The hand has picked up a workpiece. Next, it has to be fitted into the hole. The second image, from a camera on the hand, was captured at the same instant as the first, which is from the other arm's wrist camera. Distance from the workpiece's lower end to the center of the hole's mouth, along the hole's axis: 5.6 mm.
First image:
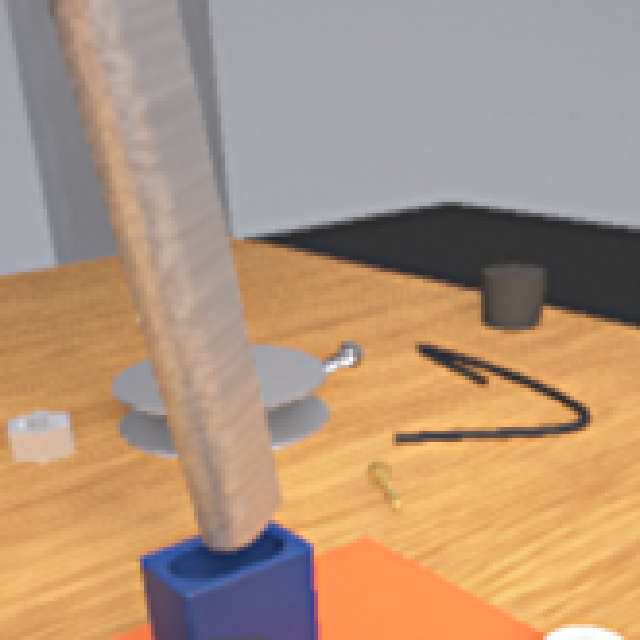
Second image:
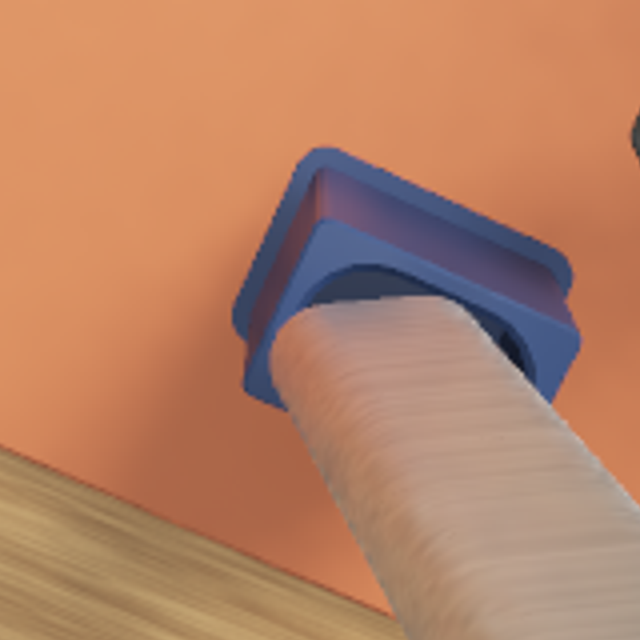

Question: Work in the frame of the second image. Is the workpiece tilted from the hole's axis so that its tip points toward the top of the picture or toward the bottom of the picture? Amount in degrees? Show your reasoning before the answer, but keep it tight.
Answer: Tip at (375, 356)
50 mm back along its center line: (494, 527)
If it were straight, that would be at (390, 513)
The difference has a component of 16.6 px toward the bottom of the picture
At about 12.81 px/mm, that's 16.6 / 12.81 = 1.3 mm
Its tail end leans asin(1.3 / 50) = 1° that way, so its tip points toward the top of the picture
So: 1° up

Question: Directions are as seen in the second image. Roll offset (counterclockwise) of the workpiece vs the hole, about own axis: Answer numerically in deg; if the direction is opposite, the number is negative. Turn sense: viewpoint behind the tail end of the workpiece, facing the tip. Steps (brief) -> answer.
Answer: Across its tip, its midline runs from (271, 366) to (479, 346)
Matched to the hole, that would run from (280, 316) to (469, 395)
So it's rolled about 28° counterclockwise
So: 28

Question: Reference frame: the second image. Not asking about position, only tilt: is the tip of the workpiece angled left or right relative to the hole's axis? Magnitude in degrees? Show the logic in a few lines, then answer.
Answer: Tip at (375, 356)
50 mm back along its center line: (494, 527)
If it were straight, that would be at (390, 513)
The difference has a component of 104.9 px right
At about 13.4 px/mm, that's 104.9 / 13.4 = 7.8 mm
Its tail end leans asin(7.8 / 50) = 9° that way, so its tip points left
So: 9° left

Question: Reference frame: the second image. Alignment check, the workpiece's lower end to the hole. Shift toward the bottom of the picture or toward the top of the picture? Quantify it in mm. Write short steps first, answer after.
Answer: Tip at (375, 356), hole at (411, 363)
Gap along the axis ≈ 5.6 mm
Pushed straight in, it lands at (374, 342)
Its miss has a component of 20.8 px toward the top of the picture
Scale that way ≈ 10.2 px/mm
Offset = 20.8 / 10.2 = 2.0 mm
So: 2.0 mm down
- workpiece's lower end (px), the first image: (243, 518)
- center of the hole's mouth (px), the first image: (226, 550)
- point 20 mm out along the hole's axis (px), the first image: (214, 451)
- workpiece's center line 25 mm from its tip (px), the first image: (213, 396)
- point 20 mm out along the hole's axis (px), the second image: (420, 417)
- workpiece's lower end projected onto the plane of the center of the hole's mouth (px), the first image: (246, 544)

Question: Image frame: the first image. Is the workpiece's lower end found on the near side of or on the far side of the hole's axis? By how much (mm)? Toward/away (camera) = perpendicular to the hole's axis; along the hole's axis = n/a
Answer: 1.7 mm to the far side

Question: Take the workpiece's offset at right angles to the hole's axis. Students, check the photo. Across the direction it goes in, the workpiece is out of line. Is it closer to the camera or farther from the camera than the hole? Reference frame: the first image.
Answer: Farther

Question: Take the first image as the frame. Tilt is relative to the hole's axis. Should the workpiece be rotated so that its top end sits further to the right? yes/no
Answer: yes

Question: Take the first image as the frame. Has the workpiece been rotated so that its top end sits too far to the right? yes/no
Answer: no
